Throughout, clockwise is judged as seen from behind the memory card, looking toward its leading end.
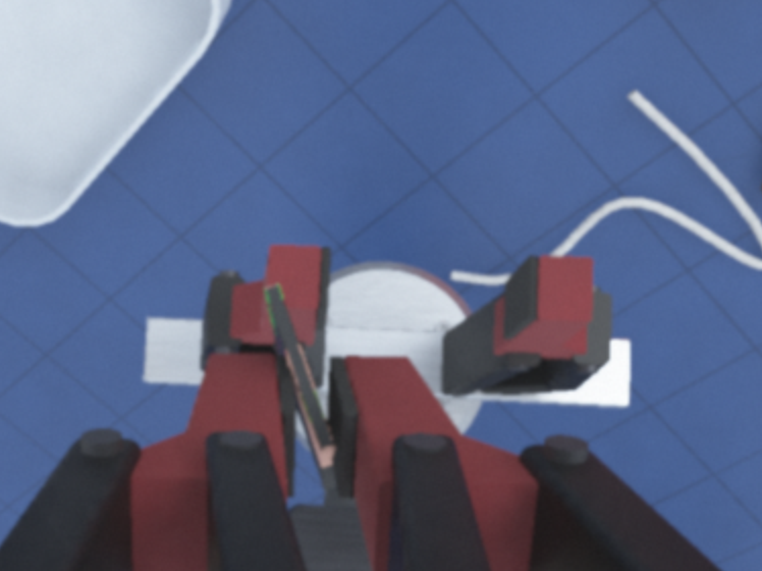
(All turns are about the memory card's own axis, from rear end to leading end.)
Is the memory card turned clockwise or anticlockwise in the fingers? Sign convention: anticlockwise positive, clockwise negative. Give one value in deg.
18.2
